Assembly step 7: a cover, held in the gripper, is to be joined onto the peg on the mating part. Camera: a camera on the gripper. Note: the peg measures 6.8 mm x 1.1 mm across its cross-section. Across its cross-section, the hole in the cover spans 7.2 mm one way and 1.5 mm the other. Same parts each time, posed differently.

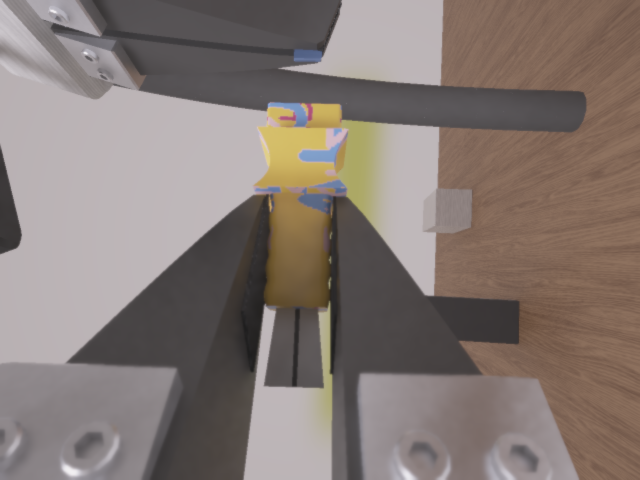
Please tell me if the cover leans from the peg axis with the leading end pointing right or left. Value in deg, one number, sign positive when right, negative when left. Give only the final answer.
0
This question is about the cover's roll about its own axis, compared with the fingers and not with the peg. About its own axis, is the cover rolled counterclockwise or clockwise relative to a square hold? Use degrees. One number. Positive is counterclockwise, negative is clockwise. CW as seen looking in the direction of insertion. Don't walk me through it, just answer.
0
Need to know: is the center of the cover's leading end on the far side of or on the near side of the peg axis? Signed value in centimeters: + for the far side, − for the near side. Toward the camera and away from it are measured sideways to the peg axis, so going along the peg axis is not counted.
0.00

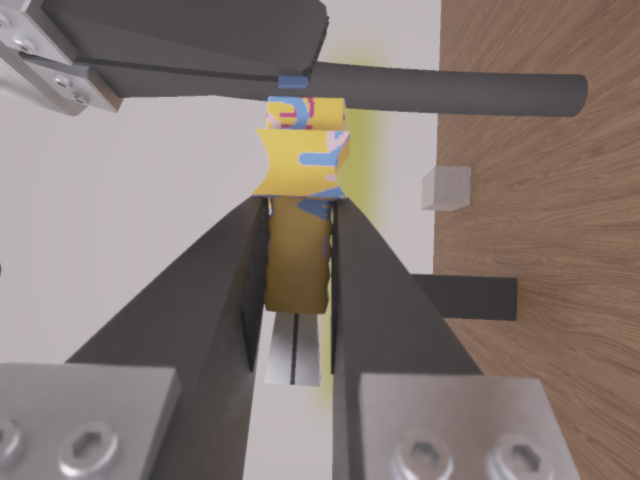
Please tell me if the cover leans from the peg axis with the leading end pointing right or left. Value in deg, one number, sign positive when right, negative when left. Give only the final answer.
2
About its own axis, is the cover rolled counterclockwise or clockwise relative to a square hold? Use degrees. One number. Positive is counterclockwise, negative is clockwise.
3
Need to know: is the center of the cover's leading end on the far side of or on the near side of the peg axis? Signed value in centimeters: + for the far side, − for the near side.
-0.20

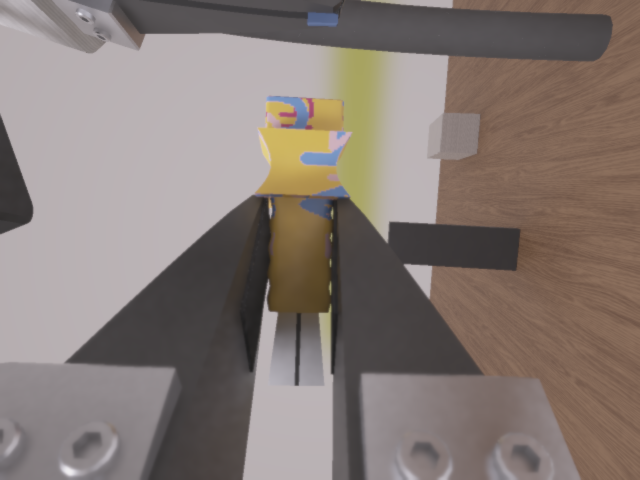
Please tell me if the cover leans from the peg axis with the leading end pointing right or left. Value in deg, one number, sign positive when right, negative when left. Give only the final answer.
0
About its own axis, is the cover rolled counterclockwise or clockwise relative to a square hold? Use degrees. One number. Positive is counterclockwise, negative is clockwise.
-4
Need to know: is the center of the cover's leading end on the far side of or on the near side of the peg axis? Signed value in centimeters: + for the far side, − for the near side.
0.14

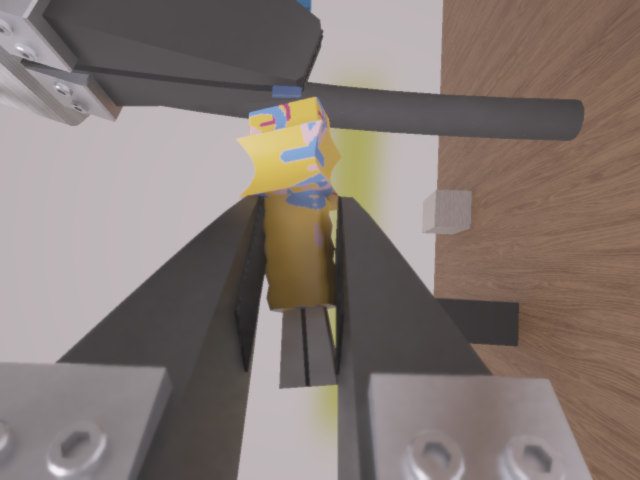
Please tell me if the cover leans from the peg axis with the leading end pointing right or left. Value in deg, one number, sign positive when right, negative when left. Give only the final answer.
-7
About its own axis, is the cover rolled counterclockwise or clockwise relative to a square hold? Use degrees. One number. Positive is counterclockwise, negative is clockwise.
15
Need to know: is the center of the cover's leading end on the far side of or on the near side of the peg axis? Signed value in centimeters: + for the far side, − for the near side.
0.11

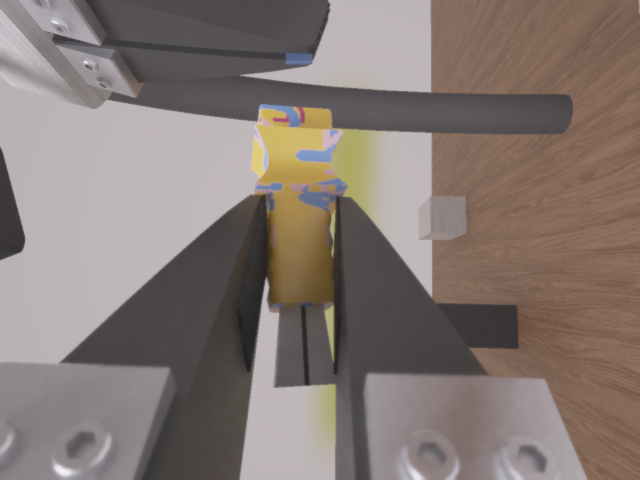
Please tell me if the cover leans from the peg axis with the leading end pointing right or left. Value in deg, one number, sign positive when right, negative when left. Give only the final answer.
-3
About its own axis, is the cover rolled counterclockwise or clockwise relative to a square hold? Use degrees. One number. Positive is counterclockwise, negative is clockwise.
-11
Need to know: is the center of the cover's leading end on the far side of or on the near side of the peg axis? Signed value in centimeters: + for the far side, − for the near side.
-0.20

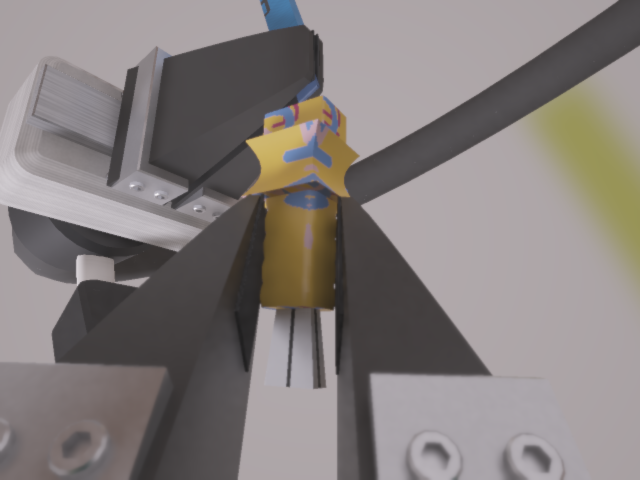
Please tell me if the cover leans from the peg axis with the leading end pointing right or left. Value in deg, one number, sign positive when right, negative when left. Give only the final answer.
18
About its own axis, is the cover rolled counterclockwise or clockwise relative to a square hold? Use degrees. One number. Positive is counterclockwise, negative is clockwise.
32
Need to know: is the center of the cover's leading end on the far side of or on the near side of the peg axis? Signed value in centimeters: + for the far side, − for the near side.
-0.44

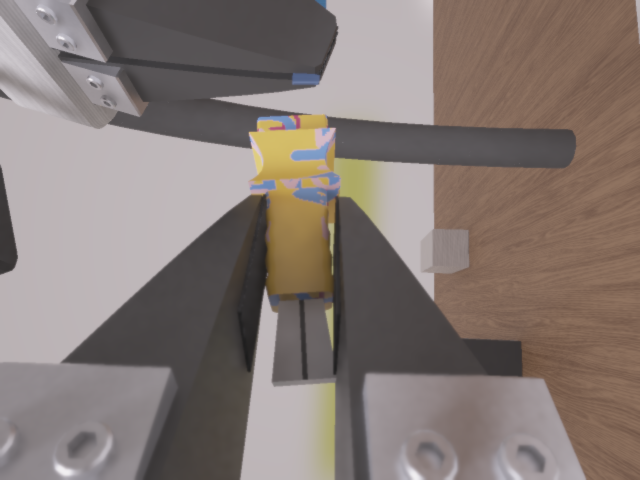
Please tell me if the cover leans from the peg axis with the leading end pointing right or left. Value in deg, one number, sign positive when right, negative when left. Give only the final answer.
-4
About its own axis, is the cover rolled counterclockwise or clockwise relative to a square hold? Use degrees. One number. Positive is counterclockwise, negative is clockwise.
0
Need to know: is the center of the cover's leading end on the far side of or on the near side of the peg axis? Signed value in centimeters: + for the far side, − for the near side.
0.31

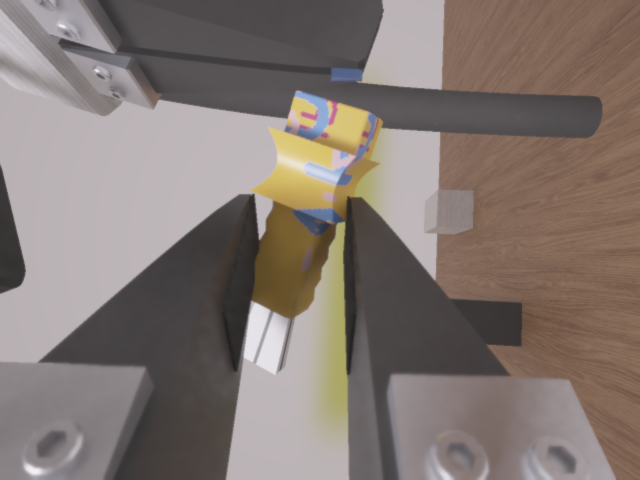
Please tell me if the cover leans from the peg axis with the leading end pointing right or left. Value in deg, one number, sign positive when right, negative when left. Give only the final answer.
18
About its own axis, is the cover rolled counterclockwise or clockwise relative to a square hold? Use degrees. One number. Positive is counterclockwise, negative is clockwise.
22
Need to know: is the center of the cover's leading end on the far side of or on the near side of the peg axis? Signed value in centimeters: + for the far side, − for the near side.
-0.35
